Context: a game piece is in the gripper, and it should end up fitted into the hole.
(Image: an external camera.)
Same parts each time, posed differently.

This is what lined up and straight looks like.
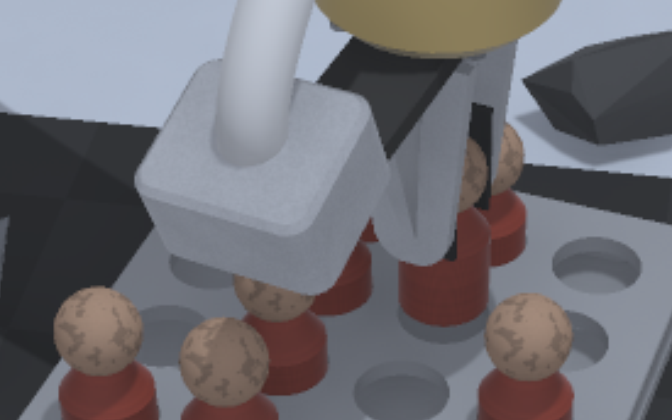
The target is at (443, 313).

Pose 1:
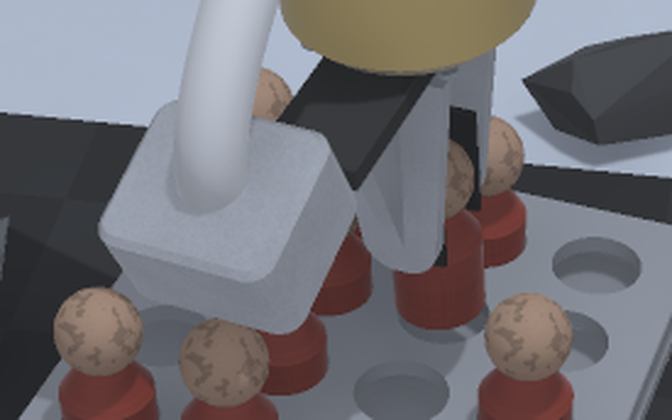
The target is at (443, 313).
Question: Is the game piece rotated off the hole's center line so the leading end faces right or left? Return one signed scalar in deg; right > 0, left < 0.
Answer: 3.5
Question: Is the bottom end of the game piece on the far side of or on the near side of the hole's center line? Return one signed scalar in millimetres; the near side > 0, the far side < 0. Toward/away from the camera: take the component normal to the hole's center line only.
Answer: 2
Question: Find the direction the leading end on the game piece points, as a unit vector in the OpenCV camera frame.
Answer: [0.04, 0.67, 0.74]

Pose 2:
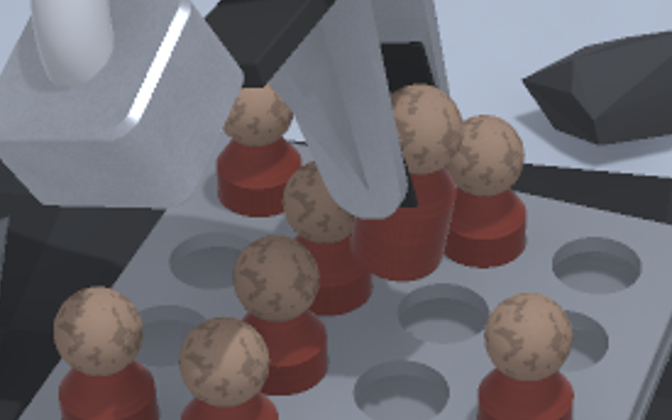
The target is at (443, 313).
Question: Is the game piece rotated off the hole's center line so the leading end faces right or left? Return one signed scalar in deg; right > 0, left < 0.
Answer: -8.0
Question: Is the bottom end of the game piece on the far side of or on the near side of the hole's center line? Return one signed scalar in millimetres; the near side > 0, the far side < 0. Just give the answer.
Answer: 4
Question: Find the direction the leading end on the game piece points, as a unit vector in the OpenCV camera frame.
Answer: [-0.16, 0.61, 0.78]

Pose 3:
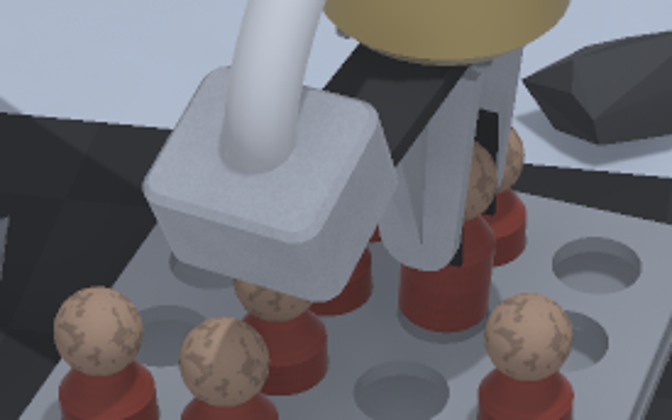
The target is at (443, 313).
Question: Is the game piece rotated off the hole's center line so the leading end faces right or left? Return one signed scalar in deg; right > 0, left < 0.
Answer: -3.8
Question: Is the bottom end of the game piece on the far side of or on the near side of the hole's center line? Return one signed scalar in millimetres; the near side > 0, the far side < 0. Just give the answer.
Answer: 0
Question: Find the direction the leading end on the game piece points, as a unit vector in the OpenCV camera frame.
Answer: [-0.08, 0.69, 0.71]

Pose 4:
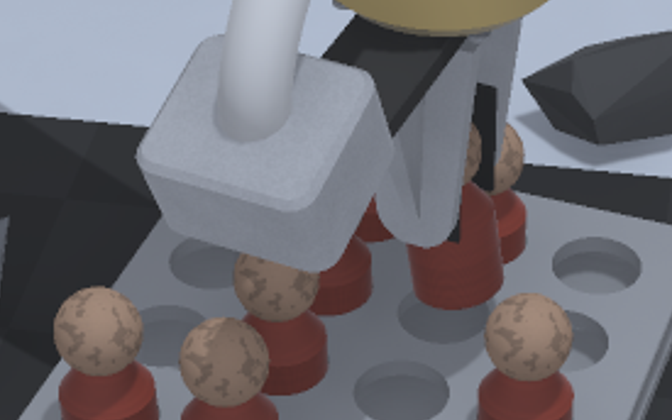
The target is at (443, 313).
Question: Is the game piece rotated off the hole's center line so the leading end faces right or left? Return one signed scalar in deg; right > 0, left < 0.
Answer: 7.6
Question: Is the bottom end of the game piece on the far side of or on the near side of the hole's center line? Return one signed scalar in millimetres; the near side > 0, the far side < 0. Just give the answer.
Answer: 2
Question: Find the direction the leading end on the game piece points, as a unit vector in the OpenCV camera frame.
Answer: [0.11, 0.74, 0.66]
